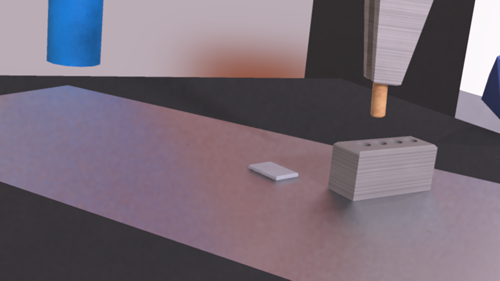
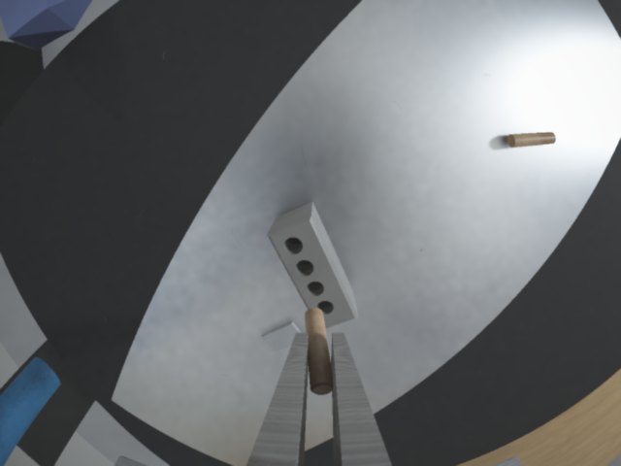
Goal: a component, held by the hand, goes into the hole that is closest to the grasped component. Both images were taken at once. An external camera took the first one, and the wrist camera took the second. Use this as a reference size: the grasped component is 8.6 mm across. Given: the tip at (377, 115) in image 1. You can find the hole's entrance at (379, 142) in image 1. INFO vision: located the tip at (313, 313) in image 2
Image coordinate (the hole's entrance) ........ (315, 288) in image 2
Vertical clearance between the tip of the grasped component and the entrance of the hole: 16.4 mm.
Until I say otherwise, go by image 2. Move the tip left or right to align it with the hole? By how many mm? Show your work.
Tip at (313, 313), hole at (315, 288)
Gap along the axis ≈ 16.4 mm
Pushed straight in, it lands at (314, 294)
Its miss has a component of 0.9 px left
Scale that way ≈ 1.95 px/mm
Offset = 0.9 / 1.95 = 0.5 mm
Final answer: 0.5 mm right
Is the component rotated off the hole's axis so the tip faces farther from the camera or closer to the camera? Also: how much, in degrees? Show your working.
Tip at (313, 313)
30 mm back along its center line: (319, 364)
If it were straight, that would be at (312, 359)
The difference has a component of 4.9 px farther from the camera
At about 1.75 px/mm, that's 4.9 / 1.75 = 2.8 mm
Its tail end leans asin(2.8 / 30) = 5° that way, so its tip points closer to the camera
Final answer: 5 degrees closer
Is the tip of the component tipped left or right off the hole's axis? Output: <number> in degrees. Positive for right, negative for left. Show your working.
Tip at (313, 313)
30 mm back along its center line: (319, 364)
If it were straight, that would be at (312, 359)
The difference has a component of 7.5 px right
At about 2.64 px/mm, that's 7.5 / 2.64 = 2.8 mm
Its tail end leans asin(2.8 / 30) = 5° that way, so its tip points left
Final answer: -5
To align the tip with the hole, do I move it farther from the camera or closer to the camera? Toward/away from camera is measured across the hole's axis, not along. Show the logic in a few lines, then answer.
Image 2: tip at (313, 313), hole at (315, 288)
Image 1: tip at (377, 115), hole at (379, 142)
Let g be the gap along the axis, d the offset away from image 2's camera, and s the offset to the right in image 2
s ≈ -0.5 mm
In image 2 it looks 11.6 mm out along the axis: 0.52 g + 0.85 d = 11.6
In image 1 it looks 15.8 mm out along the axis: 0.97 g - 0.08 d - 0.22 s = 15.8
Solving: g = 16.5 mm, d = 3.6 mm
Final answer: closer
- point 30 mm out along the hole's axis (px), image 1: (386, 94)
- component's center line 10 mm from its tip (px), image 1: (379, 99)
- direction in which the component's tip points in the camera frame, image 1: [-0.01, 0.93, 0.36]
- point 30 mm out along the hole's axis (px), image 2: (314, 325)
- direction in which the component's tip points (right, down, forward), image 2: [-0.07, -0.43, 0.90]
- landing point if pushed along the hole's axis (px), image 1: (373, 142)
